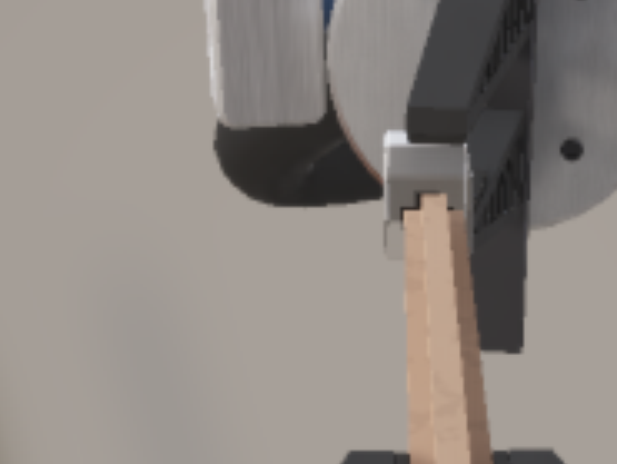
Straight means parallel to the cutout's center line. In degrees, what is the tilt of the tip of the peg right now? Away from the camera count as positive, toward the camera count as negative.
-7°

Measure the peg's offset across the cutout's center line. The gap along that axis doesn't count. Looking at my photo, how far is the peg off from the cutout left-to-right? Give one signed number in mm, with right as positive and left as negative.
+0.8 mm

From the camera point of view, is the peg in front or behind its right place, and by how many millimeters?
In front, 4.2 mm
